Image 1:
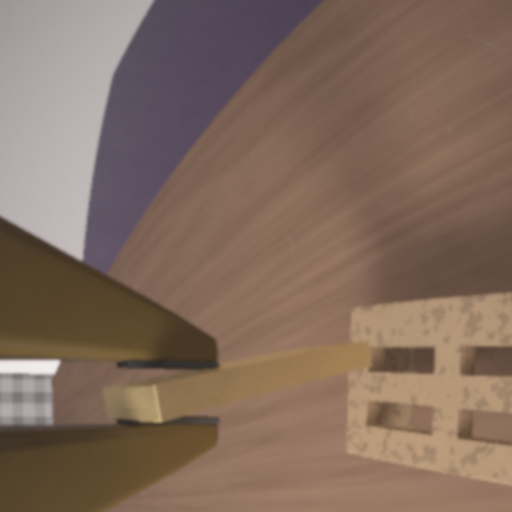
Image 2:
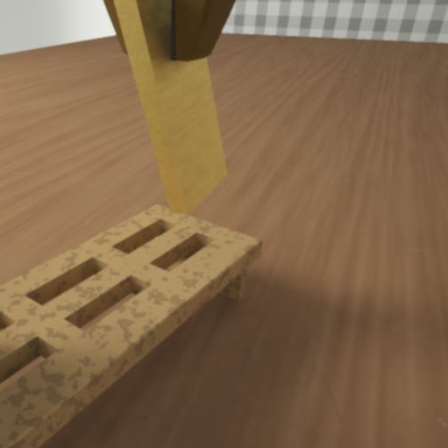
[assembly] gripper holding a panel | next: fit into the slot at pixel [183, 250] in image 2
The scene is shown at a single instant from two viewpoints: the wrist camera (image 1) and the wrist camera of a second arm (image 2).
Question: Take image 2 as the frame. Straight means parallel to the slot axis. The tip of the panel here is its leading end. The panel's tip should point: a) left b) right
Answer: a
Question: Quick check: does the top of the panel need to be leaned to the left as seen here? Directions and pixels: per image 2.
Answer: No.
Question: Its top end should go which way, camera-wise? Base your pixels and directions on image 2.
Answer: Away from the camera.
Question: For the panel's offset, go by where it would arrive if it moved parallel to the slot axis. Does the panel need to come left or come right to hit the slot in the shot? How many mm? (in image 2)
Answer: Left, 4.1 mm
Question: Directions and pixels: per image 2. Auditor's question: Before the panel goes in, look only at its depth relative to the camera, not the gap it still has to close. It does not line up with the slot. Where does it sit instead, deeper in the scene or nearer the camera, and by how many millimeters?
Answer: Deeper in the scene, 6.3 mm
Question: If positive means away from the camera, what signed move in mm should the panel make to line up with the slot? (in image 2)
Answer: -6.3 mm
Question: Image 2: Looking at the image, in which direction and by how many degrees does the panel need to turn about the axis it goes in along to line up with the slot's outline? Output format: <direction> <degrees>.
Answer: clockwise 3
